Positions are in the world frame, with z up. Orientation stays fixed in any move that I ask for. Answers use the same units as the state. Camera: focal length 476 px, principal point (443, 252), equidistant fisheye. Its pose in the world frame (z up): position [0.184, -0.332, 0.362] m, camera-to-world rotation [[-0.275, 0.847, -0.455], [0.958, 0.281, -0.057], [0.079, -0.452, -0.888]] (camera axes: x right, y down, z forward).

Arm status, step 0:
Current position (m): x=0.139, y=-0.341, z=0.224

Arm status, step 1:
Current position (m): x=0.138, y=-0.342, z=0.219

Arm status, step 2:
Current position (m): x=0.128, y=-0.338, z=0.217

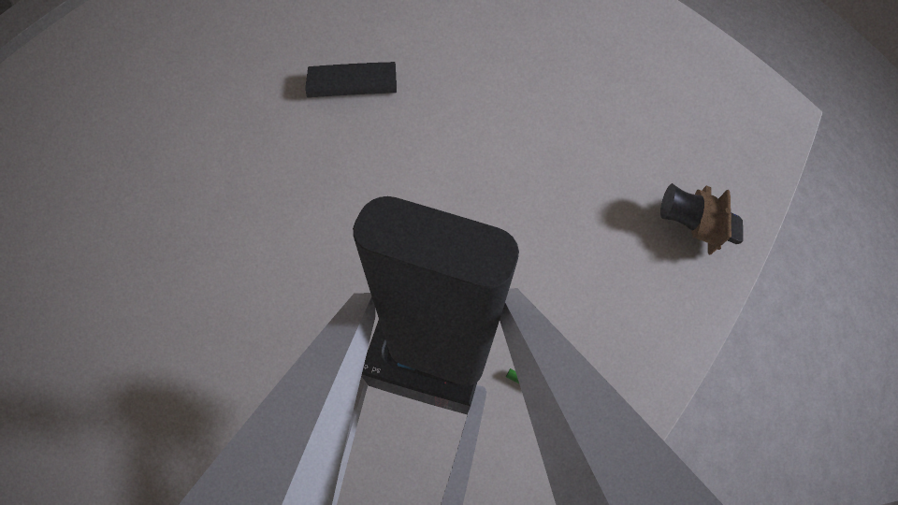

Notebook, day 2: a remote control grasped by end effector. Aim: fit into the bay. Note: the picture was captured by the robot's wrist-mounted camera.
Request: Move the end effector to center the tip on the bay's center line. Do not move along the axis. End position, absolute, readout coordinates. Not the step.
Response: x=0.122, y=-0.345, z=0.217
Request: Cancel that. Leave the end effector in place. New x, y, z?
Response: x=0.128, y=-0.338, z=0.217
